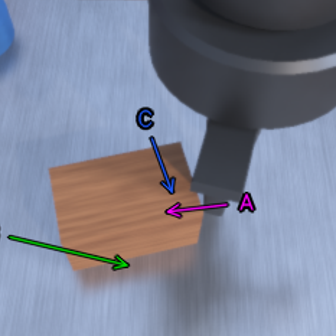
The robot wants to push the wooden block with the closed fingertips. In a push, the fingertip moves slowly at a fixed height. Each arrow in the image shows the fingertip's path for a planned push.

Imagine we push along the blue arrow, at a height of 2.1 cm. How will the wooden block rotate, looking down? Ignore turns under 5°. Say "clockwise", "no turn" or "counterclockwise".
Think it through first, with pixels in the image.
The push goes from (151, 138) to (171, 191).
In the image, it goes mostly down.
The center of mass is at (126, 207).
The push's line passes right of the center of mass.
Pushing down, right of the center of mass, turns it clockwise.
Answer: clockwise
